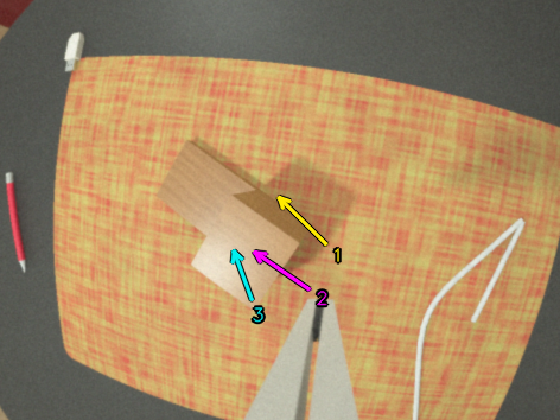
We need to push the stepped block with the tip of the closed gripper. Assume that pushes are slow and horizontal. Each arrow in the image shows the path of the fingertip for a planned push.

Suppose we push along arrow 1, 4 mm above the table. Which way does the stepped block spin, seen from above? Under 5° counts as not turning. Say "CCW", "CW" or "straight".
CCW
